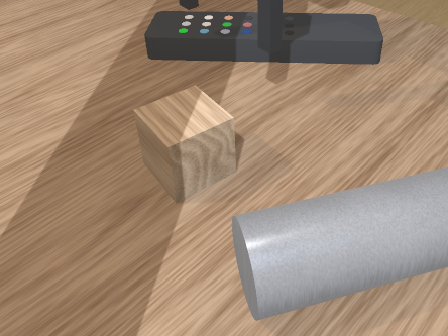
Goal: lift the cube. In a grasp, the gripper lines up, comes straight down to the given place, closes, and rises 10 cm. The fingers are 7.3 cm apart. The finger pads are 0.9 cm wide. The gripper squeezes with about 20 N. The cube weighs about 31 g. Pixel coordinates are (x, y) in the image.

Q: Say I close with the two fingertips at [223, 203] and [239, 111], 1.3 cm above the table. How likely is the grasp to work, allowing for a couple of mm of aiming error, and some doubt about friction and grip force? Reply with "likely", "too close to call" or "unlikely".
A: unlikely
